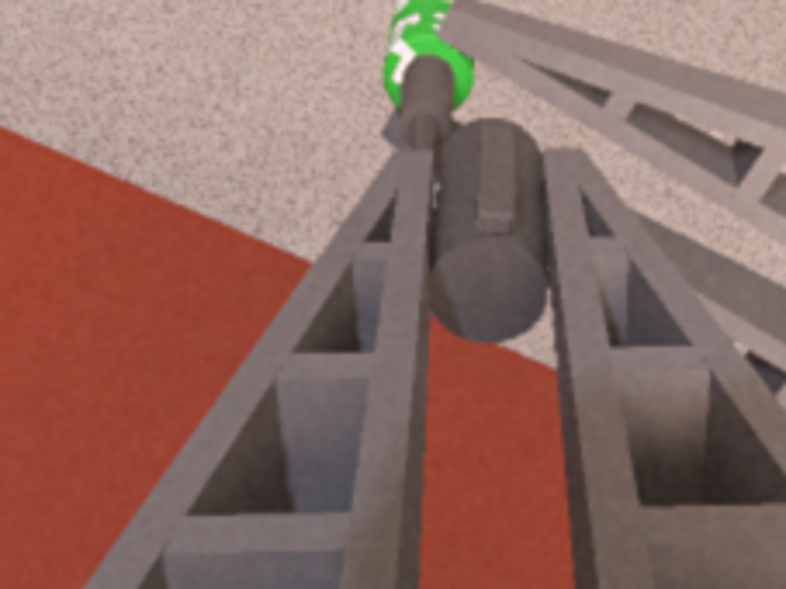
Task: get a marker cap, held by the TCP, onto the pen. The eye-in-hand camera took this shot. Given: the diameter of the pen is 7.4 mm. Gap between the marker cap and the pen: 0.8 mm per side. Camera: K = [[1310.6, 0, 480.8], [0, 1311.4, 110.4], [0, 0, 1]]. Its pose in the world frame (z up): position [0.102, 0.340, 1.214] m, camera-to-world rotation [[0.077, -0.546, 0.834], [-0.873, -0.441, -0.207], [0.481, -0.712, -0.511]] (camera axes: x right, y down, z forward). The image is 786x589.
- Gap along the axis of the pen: 0.3 mm
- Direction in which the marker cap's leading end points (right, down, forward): [0.02, -0.41, 0.91]
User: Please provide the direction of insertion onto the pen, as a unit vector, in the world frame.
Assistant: [0.99, 0.00, -0.17]
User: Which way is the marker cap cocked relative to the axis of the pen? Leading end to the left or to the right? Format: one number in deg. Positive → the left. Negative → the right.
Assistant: -1
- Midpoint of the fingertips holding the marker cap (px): [488, 175]
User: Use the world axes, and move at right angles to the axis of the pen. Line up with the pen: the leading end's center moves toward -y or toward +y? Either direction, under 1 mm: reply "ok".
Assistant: +y
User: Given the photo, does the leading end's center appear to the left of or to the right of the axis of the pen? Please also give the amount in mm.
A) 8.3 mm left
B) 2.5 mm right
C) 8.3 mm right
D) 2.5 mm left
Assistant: C
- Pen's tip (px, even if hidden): [421, 161]
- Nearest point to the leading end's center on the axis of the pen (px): [421, 162]
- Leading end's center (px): [491, 162]
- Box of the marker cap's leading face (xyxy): [440, 116, 541, 206]
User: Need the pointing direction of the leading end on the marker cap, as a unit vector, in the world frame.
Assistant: [0.99, -0.03, -0.16]
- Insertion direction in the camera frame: [0.00, -0.42, 0.91]
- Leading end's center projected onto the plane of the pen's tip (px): [491, 161]
